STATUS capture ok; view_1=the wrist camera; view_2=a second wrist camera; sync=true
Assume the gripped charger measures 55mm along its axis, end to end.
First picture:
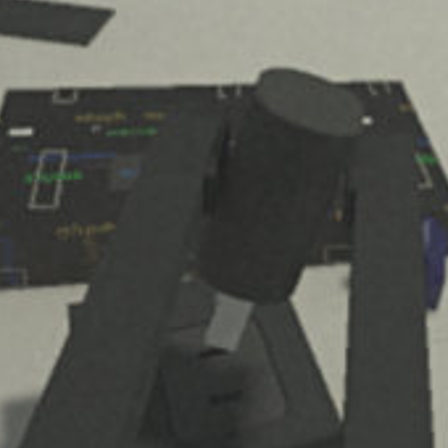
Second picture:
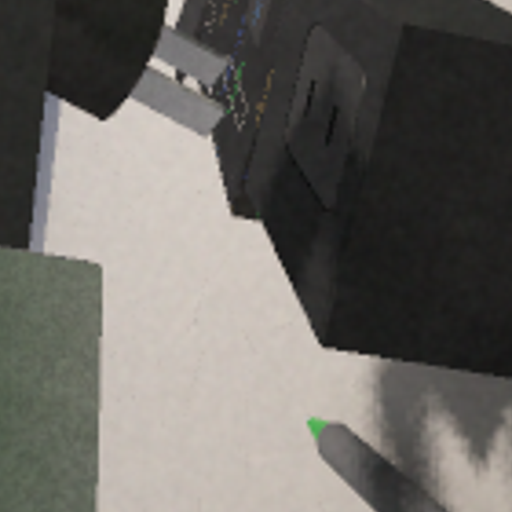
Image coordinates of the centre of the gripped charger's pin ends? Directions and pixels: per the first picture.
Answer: x=223, y=325
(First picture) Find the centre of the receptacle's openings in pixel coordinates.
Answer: x=219, y=374
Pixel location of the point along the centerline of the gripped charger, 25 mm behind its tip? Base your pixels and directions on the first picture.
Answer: x=261, y=227
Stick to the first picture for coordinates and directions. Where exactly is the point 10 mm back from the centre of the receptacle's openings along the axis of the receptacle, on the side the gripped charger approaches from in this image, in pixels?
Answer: x=219, y=342
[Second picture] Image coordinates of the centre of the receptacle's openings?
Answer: x=320, y=110
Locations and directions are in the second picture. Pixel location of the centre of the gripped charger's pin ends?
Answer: x=219, y=97
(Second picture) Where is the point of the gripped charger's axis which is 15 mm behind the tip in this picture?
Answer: x=141, y=55
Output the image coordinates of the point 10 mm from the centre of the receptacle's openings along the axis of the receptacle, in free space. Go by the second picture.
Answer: x=264, y=100
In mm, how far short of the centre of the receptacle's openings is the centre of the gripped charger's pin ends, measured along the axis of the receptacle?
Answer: 18.7 mm
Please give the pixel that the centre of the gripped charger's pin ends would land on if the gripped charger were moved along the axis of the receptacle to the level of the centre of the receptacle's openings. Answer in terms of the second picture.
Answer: x=325, y=117
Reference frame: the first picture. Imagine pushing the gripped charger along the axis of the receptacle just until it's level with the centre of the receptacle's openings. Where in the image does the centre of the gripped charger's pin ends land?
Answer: x=222, y=385
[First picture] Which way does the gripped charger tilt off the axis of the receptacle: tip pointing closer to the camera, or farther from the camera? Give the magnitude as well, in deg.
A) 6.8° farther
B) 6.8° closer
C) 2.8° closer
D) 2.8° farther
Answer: B
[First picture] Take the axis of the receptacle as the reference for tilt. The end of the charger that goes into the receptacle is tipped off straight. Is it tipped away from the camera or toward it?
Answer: toward
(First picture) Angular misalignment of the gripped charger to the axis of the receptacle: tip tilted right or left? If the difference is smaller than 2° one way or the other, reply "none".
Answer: left
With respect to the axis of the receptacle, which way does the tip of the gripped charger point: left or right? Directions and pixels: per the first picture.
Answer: left
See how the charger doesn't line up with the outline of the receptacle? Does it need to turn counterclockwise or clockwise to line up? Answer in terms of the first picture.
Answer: counterclockwise
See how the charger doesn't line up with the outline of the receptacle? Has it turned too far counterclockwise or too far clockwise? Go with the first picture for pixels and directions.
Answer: clockwise
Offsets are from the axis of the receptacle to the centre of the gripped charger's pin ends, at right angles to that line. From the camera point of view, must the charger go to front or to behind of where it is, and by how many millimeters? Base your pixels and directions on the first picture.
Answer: To behind, 3.1 mm
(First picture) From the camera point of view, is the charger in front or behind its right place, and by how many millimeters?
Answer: In front, 3.1 mm
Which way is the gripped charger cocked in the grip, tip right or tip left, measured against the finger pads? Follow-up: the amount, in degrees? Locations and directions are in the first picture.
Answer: 14.8° left
